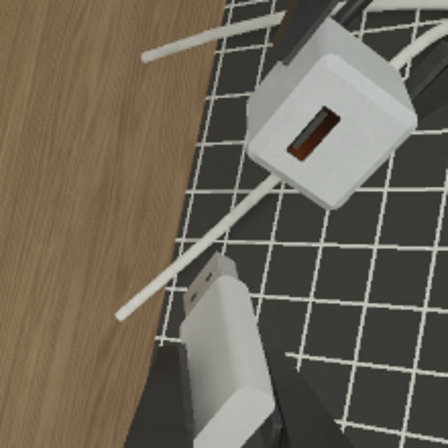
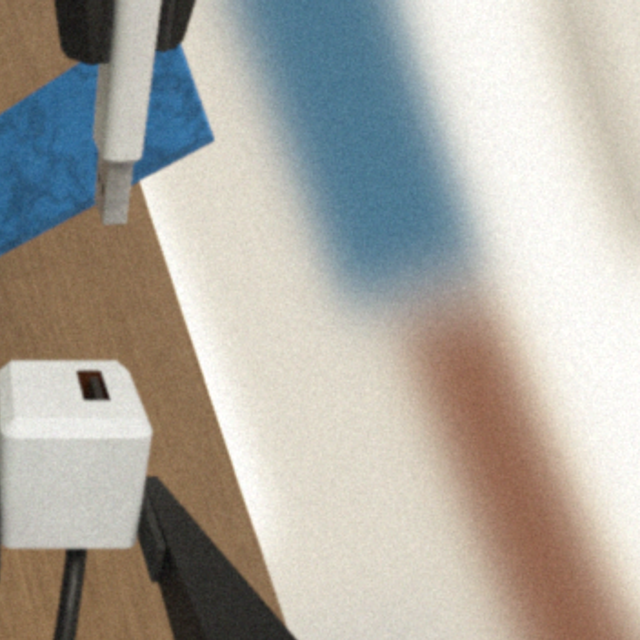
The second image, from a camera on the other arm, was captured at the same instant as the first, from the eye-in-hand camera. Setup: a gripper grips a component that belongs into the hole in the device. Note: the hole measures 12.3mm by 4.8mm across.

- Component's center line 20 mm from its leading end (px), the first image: (217, 332)
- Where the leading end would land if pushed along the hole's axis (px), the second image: (99, 326)
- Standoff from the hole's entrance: 23.6 mm

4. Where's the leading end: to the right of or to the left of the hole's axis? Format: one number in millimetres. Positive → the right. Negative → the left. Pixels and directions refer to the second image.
0.2

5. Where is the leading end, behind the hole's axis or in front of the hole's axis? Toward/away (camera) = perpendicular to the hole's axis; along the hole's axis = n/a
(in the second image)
Behind

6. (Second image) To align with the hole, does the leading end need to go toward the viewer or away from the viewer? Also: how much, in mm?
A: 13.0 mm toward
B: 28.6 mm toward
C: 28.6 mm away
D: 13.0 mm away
B
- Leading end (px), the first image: (208, 278)
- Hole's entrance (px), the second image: (92, 385)

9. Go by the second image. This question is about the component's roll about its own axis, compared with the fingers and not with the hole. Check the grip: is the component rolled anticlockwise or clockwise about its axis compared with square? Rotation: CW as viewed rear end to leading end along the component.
Clockwise

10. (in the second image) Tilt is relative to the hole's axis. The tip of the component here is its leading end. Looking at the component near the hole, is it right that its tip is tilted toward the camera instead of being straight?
No

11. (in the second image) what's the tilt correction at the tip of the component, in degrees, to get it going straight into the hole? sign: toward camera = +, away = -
+9°
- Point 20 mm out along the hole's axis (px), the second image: (102, 276)
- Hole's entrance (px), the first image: (313, 134)

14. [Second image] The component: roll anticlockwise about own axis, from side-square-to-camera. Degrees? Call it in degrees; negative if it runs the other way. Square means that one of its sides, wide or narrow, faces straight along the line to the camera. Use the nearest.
11
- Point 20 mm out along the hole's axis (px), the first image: (320, 182)
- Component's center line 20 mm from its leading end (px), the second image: (120, 102)
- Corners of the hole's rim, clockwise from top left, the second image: (75, 370), (101, 370), (111, 401), (83, 401)
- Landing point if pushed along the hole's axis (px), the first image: (212, 216)
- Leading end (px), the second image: (109, 212)
